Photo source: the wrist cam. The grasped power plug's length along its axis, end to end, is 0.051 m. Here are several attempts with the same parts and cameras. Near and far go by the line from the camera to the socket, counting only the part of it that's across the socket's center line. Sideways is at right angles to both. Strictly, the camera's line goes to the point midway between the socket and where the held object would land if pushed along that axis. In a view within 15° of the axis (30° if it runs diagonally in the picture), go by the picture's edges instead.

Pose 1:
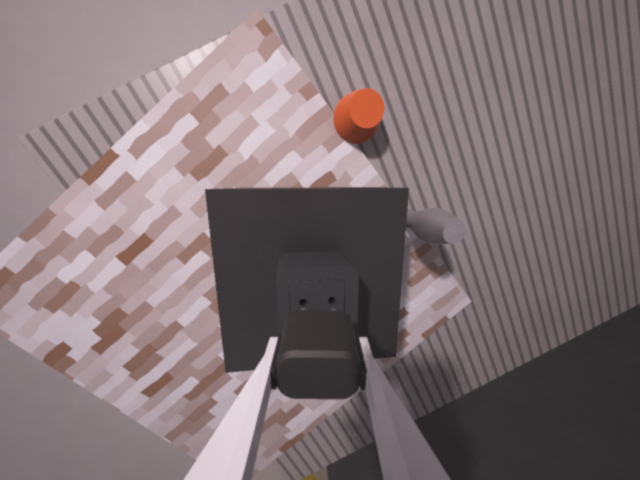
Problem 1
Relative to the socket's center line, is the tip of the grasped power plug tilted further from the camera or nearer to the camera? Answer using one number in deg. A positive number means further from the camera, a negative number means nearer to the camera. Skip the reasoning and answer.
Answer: -2
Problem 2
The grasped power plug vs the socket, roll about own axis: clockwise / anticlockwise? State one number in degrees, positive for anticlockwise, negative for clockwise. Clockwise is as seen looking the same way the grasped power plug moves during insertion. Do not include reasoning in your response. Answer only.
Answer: -1
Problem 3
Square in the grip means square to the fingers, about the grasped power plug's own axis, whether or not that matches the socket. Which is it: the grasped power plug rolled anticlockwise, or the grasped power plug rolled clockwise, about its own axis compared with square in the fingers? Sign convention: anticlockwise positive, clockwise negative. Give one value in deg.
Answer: -1
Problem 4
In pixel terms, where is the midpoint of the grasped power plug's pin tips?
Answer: (318, 310)
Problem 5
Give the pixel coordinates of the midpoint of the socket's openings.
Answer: (317, 301)
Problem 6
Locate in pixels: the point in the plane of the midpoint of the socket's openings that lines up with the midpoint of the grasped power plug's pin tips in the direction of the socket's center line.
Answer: (317, 305)
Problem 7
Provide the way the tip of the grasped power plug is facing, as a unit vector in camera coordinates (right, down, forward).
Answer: [0.00, -0.28, 0.96]

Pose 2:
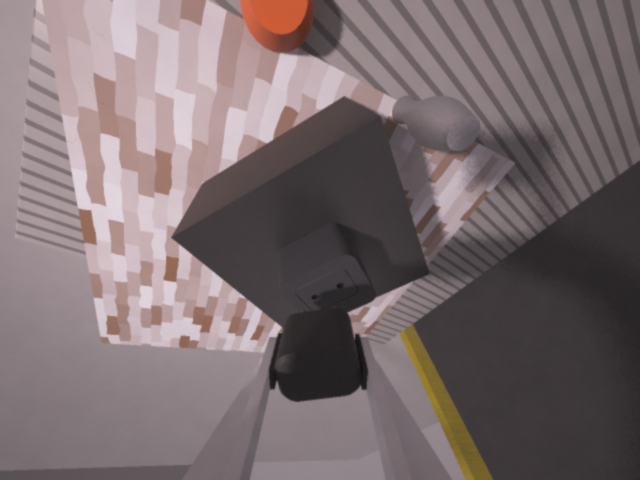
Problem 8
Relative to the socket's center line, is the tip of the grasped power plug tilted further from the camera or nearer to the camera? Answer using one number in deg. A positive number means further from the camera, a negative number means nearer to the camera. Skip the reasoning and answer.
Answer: 22
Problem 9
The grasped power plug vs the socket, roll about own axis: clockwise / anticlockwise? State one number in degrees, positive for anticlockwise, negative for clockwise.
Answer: -20
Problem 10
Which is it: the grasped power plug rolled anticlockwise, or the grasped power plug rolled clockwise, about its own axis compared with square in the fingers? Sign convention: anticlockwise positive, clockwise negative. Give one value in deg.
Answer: 9
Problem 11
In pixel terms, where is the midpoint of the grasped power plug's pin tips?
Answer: (318, 310)
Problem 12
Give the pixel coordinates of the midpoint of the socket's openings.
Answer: (327, 291)
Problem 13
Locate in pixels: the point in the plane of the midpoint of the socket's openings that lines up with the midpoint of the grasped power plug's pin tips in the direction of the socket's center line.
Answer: (316, 295)
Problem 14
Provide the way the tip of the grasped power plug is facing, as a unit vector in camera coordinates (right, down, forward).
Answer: [0.00, -0.28, 0.96]

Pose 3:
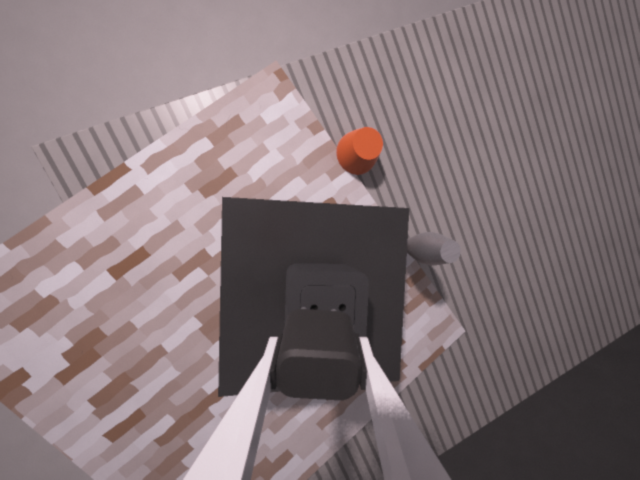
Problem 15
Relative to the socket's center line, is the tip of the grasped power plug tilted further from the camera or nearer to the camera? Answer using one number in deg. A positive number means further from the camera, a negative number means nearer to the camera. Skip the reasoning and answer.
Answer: -7
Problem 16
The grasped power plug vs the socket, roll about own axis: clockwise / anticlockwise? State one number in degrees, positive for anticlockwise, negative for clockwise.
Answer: -1
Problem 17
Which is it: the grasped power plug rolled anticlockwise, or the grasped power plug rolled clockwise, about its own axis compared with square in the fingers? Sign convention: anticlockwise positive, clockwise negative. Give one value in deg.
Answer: -4
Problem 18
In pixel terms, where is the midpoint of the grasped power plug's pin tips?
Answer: (318, 310)
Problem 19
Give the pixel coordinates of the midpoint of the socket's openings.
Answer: (328, 307)
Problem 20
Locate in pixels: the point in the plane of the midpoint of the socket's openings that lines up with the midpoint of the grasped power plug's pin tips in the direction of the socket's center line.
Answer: (317, 308)
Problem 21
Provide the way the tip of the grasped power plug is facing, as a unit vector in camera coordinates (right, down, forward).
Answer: [0.00, -0.28, 0.96]

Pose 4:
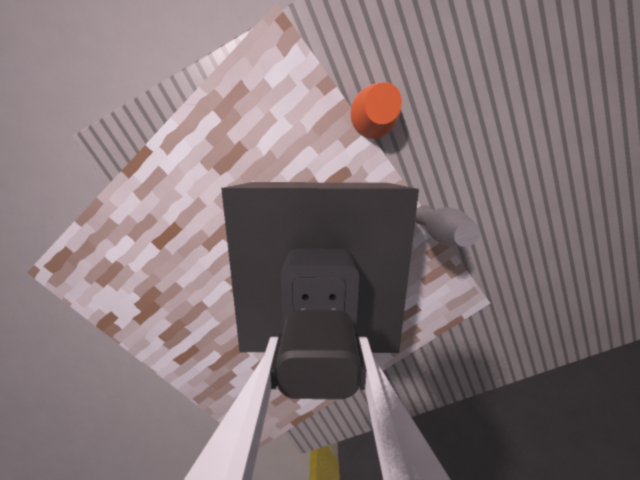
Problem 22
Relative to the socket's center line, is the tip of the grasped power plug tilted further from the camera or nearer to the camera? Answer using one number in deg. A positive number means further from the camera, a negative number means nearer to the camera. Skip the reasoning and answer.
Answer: 0
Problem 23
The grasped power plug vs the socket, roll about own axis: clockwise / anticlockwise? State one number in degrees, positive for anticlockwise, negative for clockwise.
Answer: 0
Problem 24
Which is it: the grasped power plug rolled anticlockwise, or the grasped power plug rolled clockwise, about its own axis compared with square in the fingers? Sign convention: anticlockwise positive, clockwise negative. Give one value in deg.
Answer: 0
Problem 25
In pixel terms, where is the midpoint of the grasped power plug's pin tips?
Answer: (318, 310)
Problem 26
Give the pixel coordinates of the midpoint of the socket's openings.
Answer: (318, 297)
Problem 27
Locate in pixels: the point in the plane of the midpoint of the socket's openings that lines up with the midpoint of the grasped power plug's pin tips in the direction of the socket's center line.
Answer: (318, 297)
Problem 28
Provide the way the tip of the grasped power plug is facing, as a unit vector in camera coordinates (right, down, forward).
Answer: [0.00, -0.28, 0.96]

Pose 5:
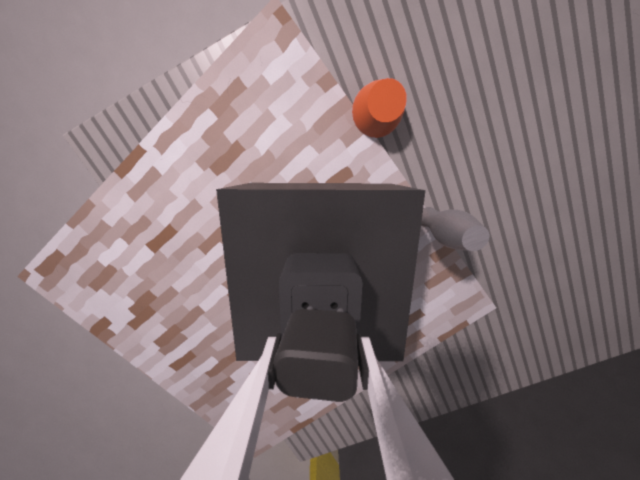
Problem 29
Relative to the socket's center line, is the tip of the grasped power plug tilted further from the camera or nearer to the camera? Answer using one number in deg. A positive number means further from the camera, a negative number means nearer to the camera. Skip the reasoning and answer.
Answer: -1
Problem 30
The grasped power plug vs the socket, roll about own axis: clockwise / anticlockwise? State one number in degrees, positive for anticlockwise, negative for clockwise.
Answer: 0
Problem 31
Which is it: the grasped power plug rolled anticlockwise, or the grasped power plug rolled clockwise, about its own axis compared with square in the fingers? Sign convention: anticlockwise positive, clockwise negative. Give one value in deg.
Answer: 0
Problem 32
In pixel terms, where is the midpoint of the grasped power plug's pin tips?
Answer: (325, 309)
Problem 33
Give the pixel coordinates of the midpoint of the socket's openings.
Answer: (319, 305)
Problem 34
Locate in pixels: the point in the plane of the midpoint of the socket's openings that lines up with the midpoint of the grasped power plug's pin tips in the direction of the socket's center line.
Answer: (325, 304)
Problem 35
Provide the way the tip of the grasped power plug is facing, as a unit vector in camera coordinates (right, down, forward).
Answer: [0.11, -0.31, 0.95]

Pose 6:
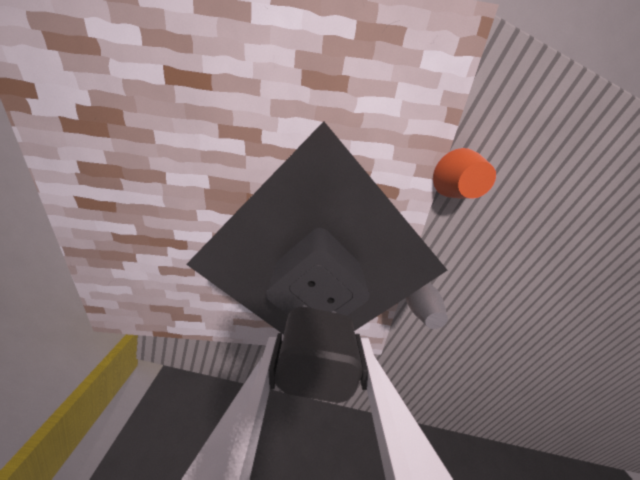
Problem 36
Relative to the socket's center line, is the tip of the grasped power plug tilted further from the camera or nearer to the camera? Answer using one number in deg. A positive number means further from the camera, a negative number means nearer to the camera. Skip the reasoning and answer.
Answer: 9
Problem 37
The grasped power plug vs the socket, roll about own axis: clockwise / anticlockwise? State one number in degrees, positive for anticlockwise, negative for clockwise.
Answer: 34
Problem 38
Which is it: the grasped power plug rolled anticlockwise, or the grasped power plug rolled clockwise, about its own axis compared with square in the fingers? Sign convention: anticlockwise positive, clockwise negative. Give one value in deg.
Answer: -13
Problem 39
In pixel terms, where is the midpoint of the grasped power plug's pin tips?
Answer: (318, 310)
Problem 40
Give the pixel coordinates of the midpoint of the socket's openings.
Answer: (321, 292)
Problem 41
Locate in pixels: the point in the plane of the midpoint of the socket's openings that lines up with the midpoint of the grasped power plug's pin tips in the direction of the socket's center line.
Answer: (318, 297)
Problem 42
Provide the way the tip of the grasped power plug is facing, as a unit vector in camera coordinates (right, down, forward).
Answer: [0.00, -0.28, 0.96]

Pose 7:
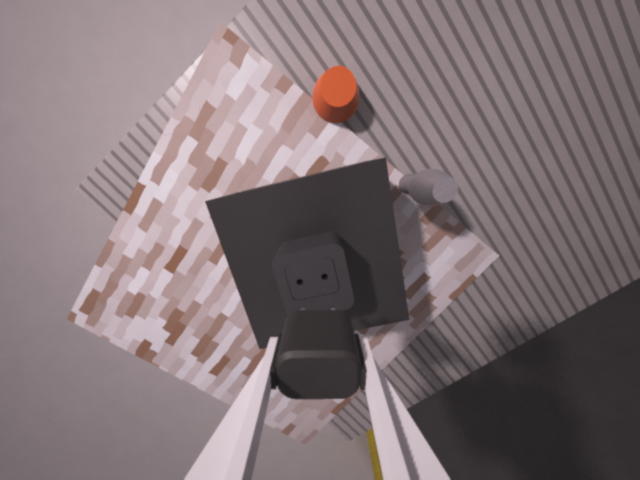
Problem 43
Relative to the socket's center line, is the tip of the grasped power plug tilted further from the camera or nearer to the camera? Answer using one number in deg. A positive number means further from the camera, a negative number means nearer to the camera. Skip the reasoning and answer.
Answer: 0
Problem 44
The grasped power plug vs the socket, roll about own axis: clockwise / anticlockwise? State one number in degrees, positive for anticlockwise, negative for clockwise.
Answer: -13
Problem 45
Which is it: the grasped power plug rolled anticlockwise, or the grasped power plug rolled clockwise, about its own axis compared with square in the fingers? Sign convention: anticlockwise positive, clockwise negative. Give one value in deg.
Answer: 1
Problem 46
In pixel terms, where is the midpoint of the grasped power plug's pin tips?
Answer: (318, 310)
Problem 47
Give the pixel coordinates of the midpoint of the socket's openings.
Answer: (312, 279)
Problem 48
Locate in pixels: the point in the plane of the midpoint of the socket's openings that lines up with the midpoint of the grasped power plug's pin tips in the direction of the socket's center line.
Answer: (319, 288)
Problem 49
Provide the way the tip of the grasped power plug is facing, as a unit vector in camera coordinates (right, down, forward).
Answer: [0.00, -0.28, 0.96]

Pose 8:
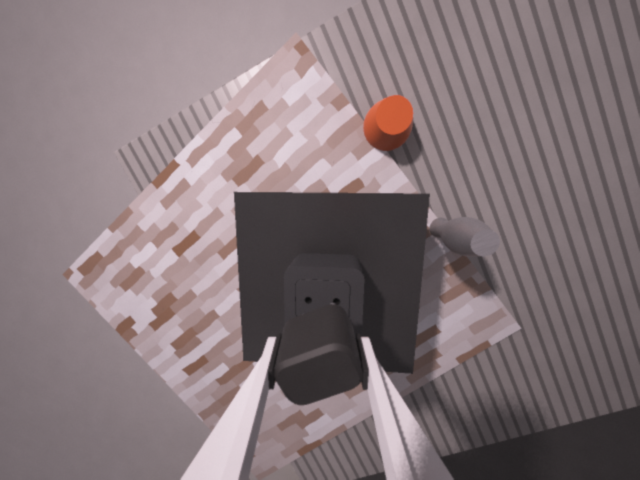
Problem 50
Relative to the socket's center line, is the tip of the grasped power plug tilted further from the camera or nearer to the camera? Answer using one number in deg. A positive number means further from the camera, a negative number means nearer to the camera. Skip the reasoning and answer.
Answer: -5
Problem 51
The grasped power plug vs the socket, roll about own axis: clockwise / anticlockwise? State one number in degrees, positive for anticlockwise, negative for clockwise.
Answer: 24
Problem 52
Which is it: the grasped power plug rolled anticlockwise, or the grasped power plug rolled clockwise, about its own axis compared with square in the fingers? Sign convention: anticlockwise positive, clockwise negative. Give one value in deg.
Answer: 24
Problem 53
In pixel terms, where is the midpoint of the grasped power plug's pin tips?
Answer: (318, 310)
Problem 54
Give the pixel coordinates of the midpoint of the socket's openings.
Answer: (322, 300)
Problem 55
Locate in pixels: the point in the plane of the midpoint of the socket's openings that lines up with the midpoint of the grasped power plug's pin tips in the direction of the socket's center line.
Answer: (320, 303)
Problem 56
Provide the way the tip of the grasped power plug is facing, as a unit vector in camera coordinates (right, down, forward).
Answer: [0.00, -0.28, 0.96]
